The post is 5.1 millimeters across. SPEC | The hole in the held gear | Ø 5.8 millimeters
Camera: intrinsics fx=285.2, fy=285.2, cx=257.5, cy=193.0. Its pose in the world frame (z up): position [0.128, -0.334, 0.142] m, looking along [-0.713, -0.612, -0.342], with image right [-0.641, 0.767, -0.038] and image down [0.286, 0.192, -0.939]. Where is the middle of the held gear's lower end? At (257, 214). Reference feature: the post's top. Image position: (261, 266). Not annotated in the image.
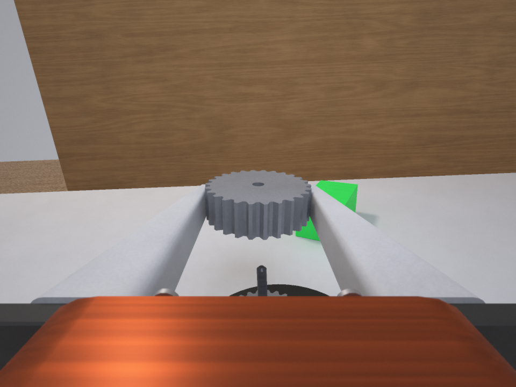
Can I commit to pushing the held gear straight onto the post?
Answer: No. Swing the held gear's upper end 3° to the left, pivoting on its leading end. Shift the held gear 0.7 mm to the right and 5.6 mm nearer to the camera. Then push it straight on.

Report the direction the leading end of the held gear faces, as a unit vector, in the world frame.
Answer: [0.03, -0.04, -1.00]

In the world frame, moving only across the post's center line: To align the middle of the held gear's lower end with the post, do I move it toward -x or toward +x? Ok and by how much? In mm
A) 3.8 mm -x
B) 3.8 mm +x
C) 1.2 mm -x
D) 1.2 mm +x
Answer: B

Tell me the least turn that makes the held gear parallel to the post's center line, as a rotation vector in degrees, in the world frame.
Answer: [2, 2, 0]

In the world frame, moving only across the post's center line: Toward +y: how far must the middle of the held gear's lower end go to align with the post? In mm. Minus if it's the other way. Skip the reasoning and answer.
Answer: 4.2

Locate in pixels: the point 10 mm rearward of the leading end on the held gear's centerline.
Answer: (258, 195)

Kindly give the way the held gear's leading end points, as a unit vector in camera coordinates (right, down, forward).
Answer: [-0.01, 0.94, 0.35]

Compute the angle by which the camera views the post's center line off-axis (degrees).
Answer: 56

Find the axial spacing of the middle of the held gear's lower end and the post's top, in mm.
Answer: 26.7

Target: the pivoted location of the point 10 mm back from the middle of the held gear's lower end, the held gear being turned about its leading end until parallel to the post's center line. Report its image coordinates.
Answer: (257, 195)

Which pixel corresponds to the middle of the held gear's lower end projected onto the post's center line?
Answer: (259, 219)

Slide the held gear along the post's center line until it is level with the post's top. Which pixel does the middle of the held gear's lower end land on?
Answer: (259, 260)
